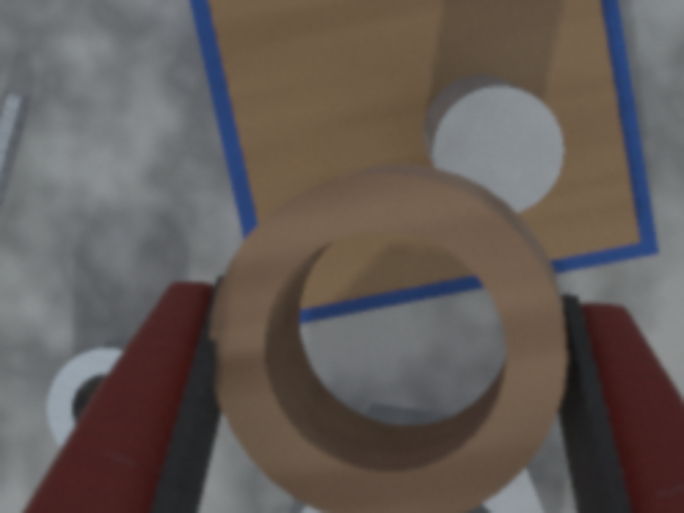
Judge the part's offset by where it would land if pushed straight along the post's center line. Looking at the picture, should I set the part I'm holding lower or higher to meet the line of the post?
higher

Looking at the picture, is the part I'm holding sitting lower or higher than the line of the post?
lower

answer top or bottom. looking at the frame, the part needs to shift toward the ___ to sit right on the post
top

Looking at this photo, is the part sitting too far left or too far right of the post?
It's sitting too far left.

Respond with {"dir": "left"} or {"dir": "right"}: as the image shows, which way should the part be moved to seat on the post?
{"dir": "right"}

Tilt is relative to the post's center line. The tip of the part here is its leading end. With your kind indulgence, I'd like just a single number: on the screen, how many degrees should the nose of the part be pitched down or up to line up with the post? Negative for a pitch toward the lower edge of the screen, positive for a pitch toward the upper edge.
+5°

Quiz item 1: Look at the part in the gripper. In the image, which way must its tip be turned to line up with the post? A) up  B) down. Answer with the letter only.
A

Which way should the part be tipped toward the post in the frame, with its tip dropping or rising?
rising

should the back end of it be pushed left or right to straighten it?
right
